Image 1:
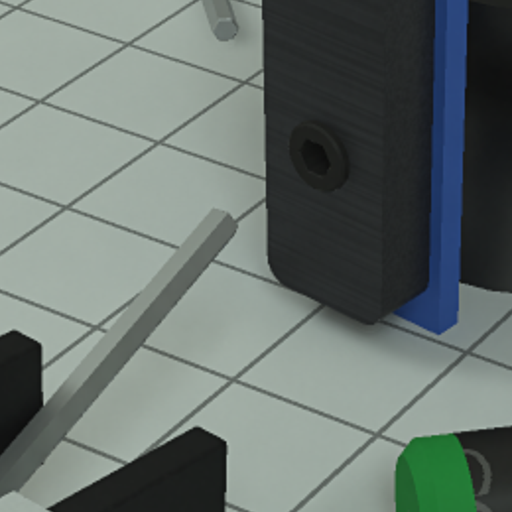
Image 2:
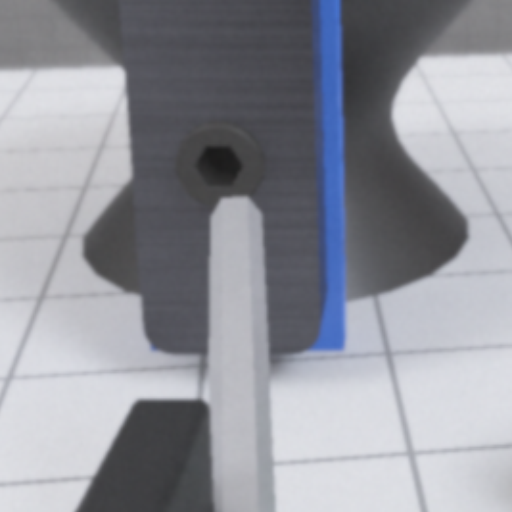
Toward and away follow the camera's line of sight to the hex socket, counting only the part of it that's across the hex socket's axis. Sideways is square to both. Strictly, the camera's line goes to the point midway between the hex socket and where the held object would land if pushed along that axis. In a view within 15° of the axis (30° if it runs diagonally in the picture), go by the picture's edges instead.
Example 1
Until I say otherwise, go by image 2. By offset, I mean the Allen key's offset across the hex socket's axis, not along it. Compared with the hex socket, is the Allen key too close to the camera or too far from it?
Too close
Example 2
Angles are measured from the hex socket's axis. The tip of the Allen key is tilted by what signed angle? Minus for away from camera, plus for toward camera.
+9°
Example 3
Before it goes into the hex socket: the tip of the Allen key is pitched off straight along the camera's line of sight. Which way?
Toward the lens
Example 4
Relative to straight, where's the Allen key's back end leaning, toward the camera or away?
It's leaning away from the camera.
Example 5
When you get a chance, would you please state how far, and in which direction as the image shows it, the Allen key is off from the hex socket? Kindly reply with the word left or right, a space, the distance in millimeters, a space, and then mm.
right 4 mm
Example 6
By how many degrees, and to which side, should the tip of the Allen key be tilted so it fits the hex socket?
14° to the right
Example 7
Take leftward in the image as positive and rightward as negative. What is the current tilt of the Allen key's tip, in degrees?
14°
